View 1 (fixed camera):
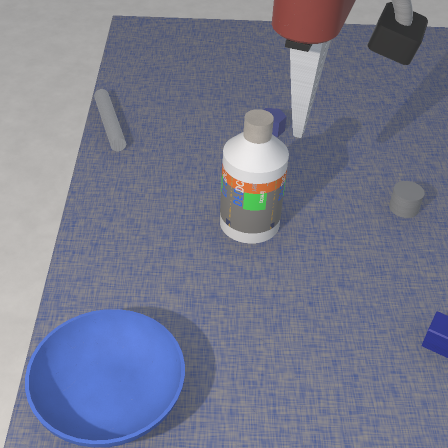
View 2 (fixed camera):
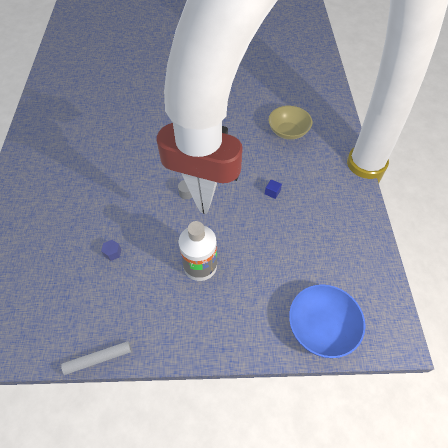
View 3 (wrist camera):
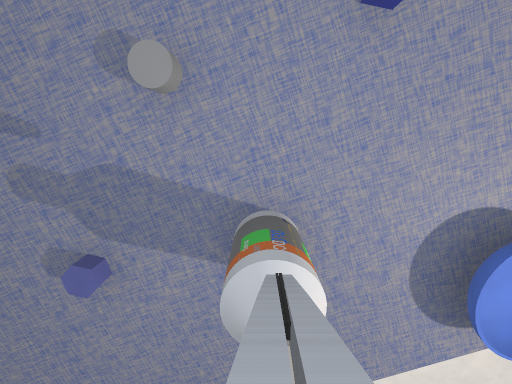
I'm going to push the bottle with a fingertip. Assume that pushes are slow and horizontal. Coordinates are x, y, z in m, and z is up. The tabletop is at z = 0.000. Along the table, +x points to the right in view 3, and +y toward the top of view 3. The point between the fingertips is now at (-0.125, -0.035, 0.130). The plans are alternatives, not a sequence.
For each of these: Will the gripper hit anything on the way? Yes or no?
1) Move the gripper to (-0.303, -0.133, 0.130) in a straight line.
No
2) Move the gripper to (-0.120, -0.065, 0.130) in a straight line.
Yes
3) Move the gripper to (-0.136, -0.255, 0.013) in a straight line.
Yes
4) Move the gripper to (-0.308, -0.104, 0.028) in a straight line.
No
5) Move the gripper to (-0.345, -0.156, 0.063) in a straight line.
No
